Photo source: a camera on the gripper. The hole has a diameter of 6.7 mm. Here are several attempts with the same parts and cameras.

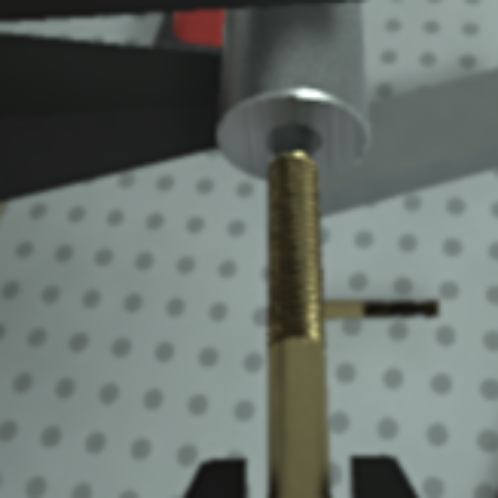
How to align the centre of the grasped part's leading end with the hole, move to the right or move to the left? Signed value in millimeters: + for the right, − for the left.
0

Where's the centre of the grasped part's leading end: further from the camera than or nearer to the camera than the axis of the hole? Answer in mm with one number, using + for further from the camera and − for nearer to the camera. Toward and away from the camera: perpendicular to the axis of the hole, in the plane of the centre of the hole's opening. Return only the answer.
1

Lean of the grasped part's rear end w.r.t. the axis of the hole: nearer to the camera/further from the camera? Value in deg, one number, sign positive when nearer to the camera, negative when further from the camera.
4
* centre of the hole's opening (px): (293,141)
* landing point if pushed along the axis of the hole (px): (293,148)

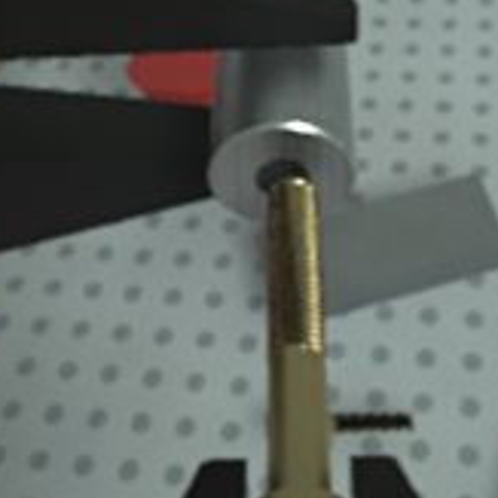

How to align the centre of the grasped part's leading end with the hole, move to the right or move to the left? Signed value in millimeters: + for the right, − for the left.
-1

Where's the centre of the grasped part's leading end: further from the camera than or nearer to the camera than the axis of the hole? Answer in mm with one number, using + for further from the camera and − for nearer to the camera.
0

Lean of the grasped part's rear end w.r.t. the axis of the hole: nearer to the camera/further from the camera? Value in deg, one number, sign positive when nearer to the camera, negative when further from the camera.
5
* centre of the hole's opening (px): (282,178)
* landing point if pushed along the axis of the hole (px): (292,180)
